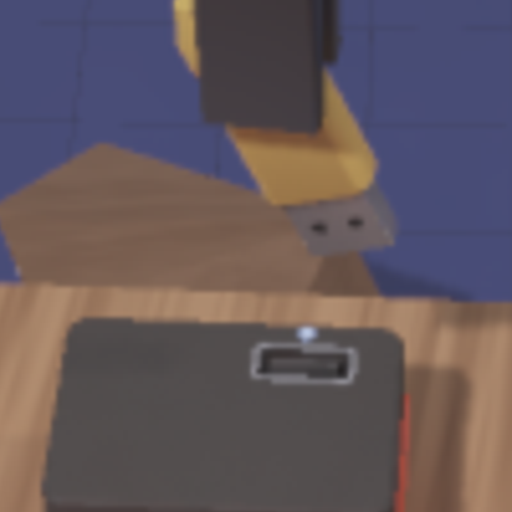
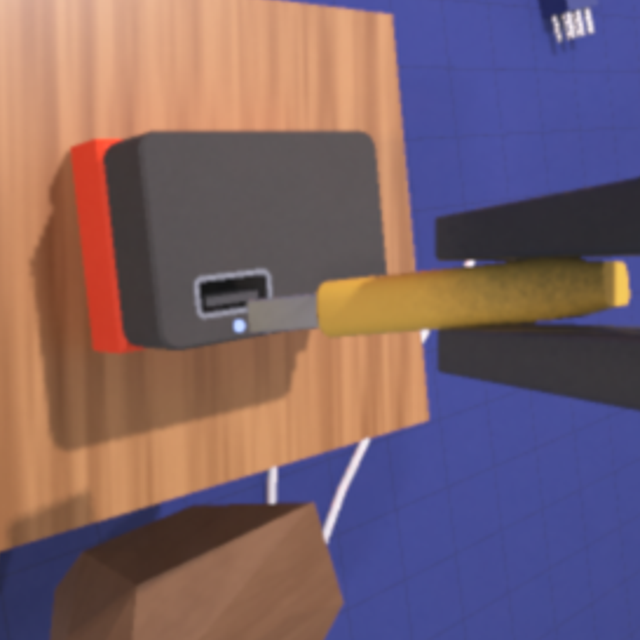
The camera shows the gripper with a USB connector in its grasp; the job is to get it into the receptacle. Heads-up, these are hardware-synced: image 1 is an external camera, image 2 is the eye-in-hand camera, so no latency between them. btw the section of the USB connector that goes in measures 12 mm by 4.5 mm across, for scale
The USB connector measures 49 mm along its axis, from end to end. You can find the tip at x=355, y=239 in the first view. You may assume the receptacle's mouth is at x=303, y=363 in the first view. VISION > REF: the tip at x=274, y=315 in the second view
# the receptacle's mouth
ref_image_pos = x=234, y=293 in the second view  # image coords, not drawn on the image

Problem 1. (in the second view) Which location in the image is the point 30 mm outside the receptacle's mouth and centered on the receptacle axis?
x=346, y=292

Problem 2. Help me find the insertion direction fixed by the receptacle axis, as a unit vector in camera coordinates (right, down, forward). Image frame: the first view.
[-0.01, 0.72, 0.70]

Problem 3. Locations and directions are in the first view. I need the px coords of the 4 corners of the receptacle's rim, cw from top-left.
x=259, y=348, x=351, y=351, x=348, y=379, x=256, y=375

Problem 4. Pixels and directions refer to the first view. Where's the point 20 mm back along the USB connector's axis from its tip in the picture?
x=300, y=142

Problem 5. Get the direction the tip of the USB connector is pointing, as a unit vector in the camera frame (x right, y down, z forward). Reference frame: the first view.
[0.34, 0.65, 0.67]

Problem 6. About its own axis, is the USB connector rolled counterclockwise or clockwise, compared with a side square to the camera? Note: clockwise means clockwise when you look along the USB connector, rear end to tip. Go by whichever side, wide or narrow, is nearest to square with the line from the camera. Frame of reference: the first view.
Clockwise

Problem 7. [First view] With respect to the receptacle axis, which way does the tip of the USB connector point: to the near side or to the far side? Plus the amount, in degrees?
Far side, 1 deg

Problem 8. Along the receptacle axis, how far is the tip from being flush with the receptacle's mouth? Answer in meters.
0.0223 m

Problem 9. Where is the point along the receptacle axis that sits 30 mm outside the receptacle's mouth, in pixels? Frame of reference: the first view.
x=299, y=209

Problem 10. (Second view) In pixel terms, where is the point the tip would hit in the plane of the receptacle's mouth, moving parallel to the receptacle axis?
x=196, y=313

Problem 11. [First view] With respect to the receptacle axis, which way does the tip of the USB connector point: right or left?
Right

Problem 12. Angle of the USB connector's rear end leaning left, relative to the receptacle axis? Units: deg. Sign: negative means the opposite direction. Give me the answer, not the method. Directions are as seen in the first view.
21

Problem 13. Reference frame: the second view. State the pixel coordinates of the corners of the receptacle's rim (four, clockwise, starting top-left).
x=197, y=281, x=266, y=273, x=269, y=303, x=201, y=314

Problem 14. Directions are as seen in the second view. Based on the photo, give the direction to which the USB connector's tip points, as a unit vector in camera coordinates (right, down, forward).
[-0.89, 0.10, 0.44]

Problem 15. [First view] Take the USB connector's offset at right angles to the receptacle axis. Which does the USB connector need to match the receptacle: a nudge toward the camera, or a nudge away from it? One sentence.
It needs a nudge toward the camera.

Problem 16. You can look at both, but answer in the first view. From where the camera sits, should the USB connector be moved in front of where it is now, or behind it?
in front

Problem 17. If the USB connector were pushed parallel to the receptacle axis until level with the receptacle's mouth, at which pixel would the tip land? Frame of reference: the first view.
x=356, y=353

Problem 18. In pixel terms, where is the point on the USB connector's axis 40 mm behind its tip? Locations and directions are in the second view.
x=544, y=290

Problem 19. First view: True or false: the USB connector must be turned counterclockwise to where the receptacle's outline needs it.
True

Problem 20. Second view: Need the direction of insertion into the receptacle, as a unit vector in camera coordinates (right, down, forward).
[-0.69, 0.02, 0.73]

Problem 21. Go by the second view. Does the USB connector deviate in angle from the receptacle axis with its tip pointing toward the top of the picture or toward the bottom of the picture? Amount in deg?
Down, 5 deg

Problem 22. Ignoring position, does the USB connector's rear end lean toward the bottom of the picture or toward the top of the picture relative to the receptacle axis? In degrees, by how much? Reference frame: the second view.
Up, 5 deg
